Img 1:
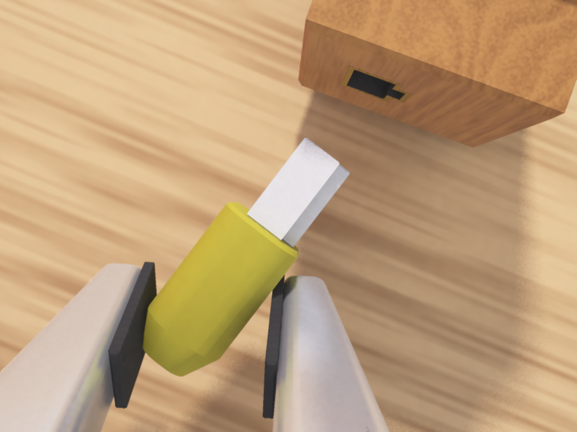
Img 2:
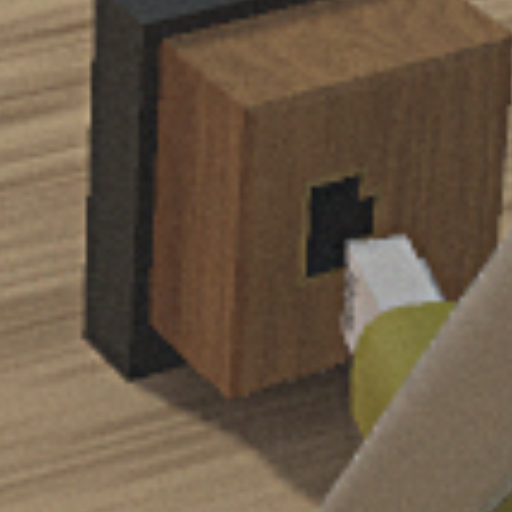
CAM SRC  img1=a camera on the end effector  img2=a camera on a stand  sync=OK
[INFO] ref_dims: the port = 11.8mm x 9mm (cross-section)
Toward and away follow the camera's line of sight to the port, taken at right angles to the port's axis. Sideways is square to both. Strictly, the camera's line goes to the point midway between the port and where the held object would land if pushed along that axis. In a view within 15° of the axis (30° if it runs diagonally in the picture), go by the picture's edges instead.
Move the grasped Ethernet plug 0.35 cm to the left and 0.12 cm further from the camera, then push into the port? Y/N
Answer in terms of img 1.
No. That move goes the wrong way. Swing the grasped Ethernet plug's back end 18° to the right and 3° nearer to the camera, pivoting on its tip. Shift the grasped Ethernet plug 0.35 cm to the right and 0.12 cm further from the camera. Then push it straight in.
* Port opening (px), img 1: (369, 84)
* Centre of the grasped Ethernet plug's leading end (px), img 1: (322, 152)
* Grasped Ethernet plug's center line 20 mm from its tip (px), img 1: (247, 250)
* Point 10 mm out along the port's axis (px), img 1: (349, 142)
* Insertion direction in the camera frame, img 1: [0.34, -0.94, 0.01]
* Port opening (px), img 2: (332, 226)
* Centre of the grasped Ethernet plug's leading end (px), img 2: (373, 282)
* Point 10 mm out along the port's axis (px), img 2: (383, 268)
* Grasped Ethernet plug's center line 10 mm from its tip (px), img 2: (400, 337)
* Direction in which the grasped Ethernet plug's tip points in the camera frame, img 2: [-0.21, -0.40, 0.89]
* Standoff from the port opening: 1.31 cm
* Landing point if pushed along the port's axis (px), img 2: (306, 225)
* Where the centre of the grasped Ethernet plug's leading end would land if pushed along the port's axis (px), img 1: (350, 76)

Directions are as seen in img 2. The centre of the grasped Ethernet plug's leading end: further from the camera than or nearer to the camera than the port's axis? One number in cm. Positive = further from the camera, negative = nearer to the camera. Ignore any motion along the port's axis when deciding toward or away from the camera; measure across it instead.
-0.32
